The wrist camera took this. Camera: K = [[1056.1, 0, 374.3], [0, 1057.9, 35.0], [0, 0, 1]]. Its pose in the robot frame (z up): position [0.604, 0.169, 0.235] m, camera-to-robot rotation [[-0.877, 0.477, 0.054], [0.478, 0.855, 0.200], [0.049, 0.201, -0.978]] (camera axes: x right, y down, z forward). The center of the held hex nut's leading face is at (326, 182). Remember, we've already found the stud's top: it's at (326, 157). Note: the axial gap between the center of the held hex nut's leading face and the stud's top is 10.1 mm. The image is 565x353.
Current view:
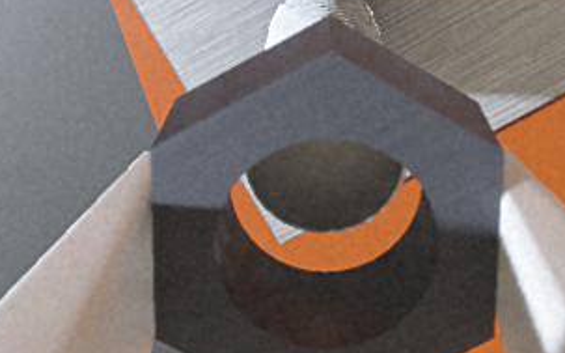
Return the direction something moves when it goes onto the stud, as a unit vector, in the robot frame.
[0.00, 0.00, -1.00]
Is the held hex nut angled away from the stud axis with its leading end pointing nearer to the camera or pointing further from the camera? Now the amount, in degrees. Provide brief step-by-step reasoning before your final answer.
If it were straight, the held hex nut would be seen about 20° from end-on
It's seen about 20° from end-on
Its back end leans 20 - 20 = 0°
Final answer: 0 deg
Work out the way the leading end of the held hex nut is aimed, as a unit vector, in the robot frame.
[0.00, -0.01, -1.00]
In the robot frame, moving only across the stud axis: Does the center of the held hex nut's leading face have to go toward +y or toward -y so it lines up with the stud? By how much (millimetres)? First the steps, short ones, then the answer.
Move to the right ≈ 0.0 mm, along [-0.88, 0.48, 0.00]
Move further from the camera ≈ 0.0 mm, along [0.48, 0.88, 0.00]
y: 0.0 × 0.48 + 0.0 × 0.88 = 0.0 mm
Final answer: 0.0 mm
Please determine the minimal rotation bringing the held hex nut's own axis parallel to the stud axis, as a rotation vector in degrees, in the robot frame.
[1, 0, 0]
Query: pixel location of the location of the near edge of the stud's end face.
(325, 81)
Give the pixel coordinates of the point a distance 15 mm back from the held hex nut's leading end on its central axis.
(327, 227)
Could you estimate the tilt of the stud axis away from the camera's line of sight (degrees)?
18
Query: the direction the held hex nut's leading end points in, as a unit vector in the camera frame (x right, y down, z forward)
[-0.05, -0.21, 0.98]
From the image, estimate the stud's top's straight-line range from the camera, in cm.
14.8 cm
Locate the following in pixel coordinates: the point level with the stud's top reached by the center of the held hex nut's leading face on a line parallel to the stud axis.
(326, 157)
